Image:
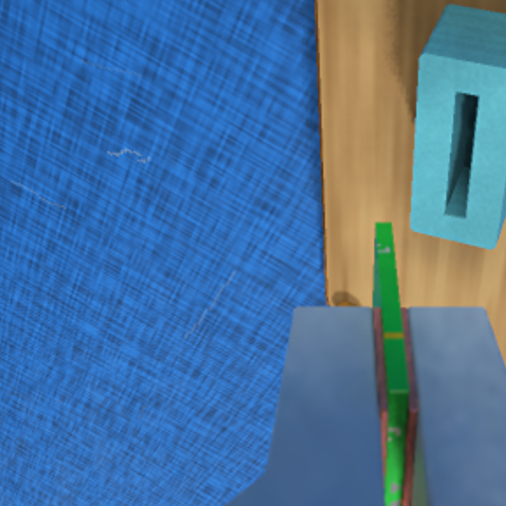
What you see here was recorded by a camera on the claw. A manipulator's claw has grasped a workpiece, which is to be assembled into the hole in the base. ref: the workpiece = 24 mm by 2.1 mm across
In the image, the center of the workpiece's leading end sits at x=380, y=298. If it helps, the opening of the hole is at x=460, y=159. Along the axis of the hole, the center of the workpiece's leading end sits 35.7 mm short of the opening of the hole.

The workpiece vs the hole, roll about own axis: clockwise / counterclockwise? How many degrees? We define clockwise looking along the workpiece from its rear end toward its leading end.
1° counterclockwise
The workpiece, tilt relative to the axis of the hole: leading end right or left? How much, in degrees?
16° left
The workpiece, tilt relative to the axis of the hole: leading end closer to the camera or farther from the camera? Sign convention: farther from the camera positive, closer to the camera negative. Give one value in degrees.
18
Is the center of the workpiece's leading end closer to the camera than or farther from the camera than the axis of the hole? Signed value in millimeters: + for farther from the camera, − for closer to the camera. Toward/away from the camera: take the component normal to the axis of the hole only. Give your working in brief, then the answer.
Leading end at x=380, y=298, hole at x=460, y=159
Gap along the axis ≈ 35.7 mm
Pushed straight in, it lands at x=451, y=134
Its miss has a component of 19.1 px closer to the camera
Scale that way ≈ 4.82 px/mm
Offset = 19.1 / 4.82 = 4.0 mm
Answer: -4.0
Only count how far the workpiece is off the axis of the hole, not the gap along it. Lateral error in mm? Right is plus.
-2.8 mm
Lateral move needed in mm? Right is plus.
2.8 mm
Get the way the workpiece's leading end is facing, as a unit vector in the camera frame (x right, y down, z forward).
[0.00, -0.57, 0.82]
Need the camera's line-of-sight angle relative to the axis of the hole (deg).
42
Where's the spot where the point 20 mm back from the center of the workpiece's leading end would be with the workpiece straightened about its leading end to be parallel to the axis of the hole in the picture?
x=329, y=417
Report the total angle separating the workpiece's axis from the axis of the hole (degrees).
24
